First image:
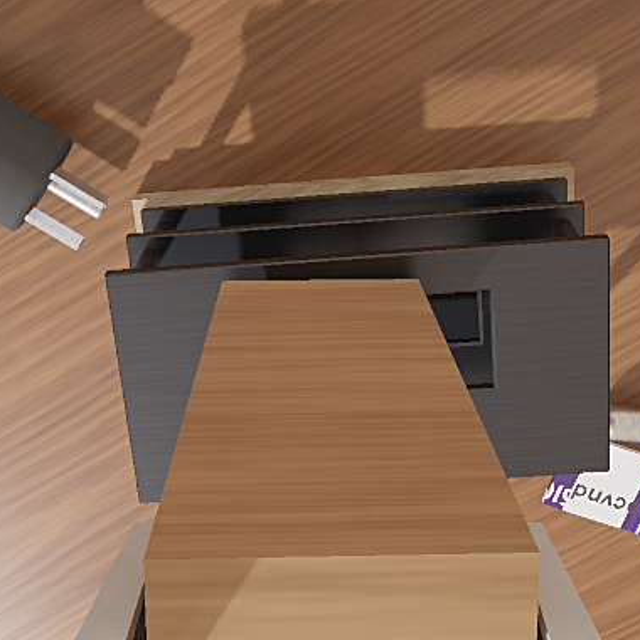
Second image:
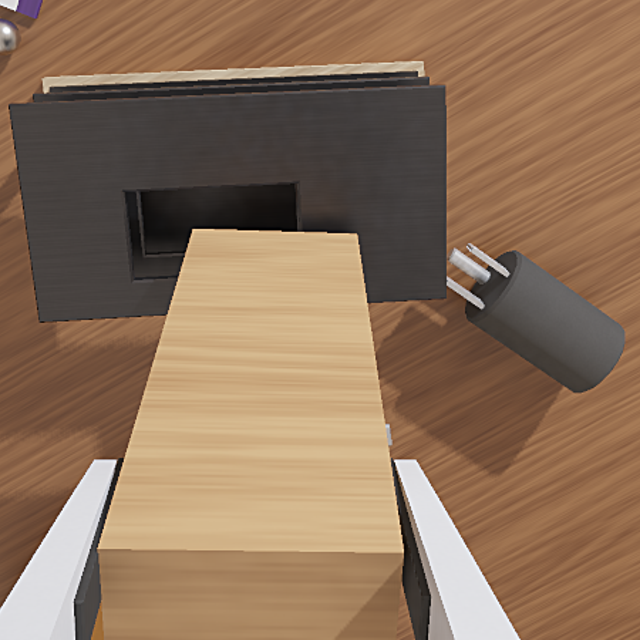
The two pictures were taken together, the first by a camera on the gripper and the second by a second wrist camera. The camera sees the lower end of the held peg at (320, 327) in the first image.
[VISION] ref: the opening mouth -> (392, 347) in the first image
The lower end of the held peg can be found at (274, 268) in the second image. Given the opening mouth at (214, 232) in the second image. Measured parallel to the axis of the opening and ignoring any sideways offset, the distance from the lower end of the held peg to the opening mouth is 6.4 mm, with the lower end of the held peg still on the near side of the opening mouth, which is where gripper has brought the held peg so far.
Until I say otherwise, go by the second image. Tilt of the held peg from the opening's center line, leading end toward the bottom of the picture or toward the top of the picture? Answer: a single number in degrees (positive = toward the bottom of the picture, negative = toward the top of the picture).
-7

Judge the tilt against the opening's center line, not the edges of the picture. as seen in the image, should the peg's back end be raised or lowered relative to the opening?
it should be raised.

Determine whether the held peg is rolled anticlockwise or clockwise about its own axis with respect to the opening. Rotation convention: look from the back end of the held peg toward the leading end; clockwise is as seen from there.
clockwise

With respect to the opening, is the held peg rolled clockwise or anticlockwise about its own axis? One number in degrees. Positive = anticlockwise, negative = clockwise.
-4

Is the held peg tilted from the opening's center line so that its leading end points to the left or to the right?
right

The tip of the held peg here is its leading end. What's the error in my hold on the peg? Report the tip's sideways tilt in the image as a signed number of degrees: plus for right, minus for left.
2°

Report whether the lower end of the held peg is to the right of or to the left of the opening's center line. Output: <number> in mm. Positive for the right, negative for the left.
15.5

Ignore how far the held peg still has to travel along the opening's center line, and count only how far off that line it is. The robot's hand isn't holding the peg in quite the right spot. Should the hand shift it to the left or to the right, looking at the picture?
It should shift it to the left.

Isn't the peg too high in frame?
No
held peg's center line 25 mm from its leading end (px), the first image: (323, 362)
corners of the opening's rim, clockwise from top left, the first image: (287, 305), (490, 291), (494, 388), (297, 402)
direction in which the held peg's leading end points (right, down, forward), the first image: [-0.03, -0.20, 0.98]
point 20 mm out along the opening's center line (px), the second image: (210, 252)
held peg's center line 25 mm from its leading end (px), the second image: (271, 310)
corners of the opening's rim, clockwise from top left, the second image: (123, 192), (297, 183), (301, 271), (133, 281)
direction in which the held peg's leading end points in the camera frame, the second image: [-0.04, -0.42, 0.91]
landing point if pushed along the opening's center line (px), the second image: (274, 262)
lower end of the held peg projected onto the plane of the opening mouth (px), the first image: (321, 315)

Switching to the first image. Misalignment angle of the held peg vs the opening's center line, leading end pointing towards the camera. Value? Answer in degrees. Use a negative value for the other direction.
-7

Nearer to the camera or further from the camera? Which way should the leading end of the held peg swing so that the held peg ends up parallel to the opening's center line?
nearer
